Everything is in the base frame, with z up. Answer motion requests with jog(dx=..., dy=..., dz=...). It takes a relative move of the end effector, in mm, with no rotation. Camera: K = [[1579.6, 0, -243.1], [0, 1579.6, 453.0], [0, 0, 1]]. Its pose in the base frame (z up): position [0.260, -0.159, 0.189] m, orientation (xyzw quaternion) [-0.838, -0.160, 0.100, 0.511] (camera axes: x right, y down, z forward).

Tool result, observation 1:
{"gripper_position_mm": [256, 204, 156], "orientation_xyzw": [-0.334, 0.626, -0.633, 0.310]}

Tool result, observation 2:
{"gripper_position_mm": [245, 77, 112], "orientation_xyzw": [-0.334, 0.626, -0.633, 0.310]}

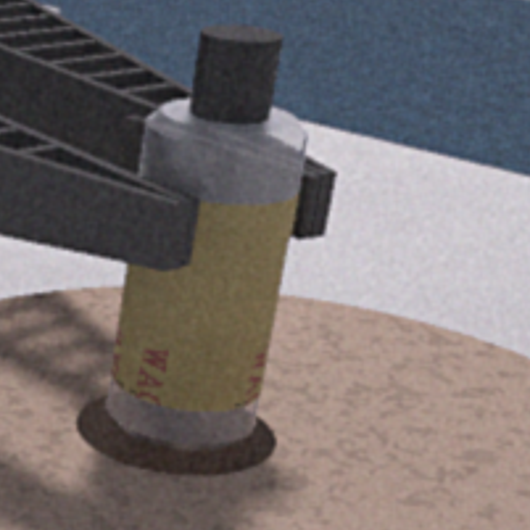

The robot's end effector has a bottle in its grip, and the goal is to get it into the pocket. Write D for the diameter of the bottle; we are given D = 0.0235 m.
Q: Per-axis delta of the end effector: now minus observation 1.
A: [-11, -127, -44]

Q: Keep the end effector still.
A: jog(dx=0, dy=0, dz=0)
